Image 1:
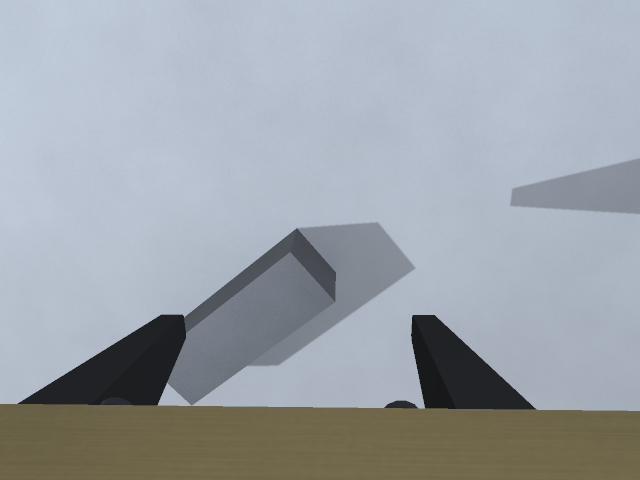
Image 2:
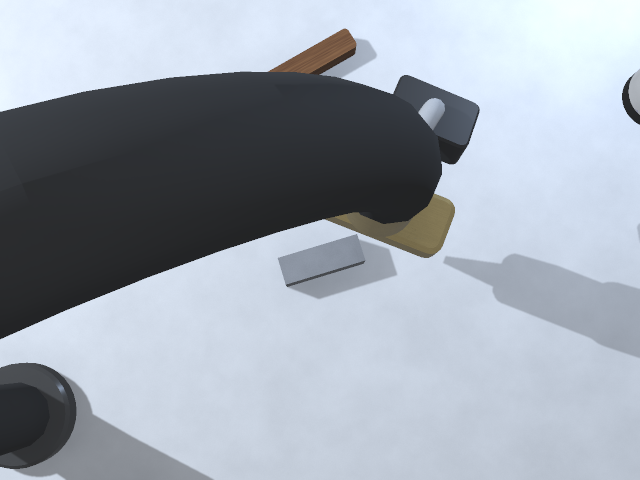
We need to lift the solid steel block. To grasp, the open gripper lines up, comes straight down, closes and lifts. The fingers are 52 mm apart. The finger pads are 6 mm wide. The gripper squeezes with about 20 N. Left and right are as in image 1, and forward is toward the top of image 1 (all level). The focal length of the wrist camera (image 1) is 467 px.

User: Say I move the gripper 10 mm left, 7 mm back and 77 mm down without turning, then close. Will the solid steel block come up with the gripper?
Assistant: No

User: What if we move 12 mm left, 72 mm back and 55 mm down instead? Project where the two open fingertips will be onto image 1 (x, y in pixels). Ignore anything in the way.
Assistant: [215, 414] and [347, 416]

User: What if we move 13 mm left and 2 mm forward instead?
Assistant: [127, 317] and [353, 317]

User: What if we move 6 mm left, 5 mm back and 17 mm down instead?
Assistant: [185, 309] and [379, 309]

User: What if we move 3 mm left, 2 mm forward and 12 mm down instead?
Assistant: [186, 293] and [391, 293]
